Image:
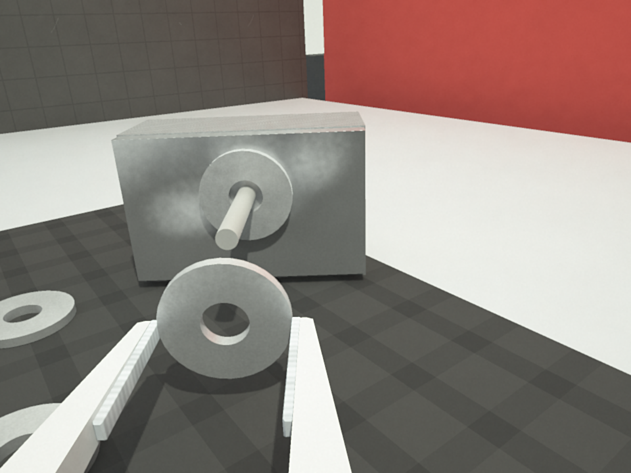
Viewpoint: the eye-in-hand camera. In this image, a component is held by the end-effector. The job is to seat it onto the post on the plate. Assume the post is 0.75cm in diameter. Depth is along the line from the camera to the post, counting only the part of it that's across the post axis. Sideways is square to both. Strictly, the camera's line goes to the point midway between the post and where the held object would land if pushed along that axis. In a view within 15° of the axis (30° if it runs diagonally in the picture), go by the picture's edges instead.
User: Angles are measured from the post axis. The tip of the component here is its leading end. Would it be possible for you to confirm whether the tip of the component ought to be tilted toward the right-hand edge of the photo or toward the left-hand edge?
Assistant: It ought to be tilted toward the right-hand edge.

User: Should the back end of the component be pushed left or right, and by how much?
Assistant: Left, 2.9°

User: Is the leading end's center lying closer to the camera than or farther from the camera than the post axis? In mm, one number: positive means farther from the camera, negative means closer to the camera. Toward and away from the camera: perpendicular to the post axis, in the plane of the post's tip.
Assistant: 12

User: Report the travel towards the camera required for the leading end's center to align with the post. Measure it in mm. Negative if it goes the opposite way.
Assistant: 12
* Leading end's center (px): (226, 316)
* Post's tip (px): (226, 239)
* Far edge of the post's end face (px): (223, 249)
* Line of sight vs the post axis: 24.7 degrees
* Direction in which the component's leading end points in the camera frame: [-0.04, -0.39, 0.92]
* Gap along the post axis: 24 mm
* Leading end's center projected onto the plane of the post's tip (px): (238, 279)
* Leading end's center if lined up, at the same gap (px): (212, 272)
